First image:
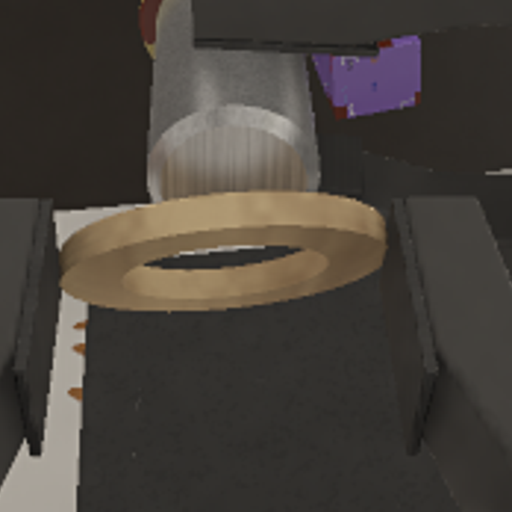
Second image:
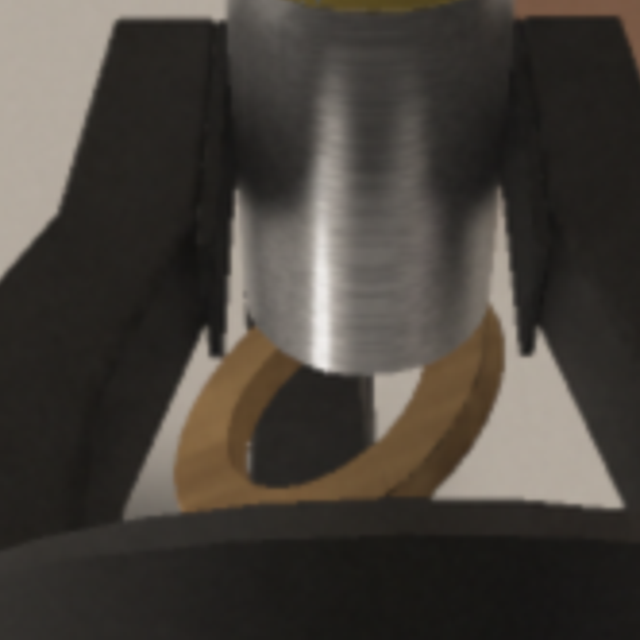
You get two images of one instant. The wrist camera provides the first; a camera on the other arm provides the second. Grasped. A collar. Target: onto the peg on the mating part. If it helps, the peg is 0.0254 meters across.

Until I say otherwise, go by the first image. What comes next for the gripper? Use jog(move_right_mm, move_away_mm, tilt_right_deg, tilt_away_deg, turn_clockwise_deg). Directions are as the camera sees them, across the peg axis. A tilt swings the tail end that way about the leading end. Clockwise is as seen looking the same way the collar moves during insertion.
jog(1.8, 4.9, -4, -32, 0)
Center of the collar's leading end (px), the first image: [222, 243]
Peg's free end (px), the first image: [233, 185]
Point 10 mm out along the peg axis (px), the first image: [235, 231]
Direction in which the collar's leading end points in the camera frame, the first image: [-0.09, -0.94, 0.32]
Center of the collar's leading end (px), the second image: [323, 392]
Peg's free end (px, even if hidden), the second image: [367, 295]
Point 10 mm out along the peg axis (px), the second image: [366, 360]
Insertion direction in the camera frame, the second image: [-0.01, -0.83, -0.56]
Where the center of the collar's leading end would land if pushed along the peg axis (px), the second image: [321, 282]
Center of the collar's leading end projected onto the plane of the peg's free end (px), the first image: [220, 159]
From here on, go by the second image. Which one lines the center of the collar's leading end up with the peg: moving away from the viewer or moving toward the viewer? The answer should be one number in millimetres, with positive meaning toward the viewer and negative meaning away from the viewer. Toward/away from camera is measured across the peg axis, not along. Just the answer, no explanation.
2.0
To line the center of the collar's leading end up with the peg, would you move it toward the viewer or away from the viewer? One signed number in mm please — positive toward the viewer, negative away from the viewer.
2.0
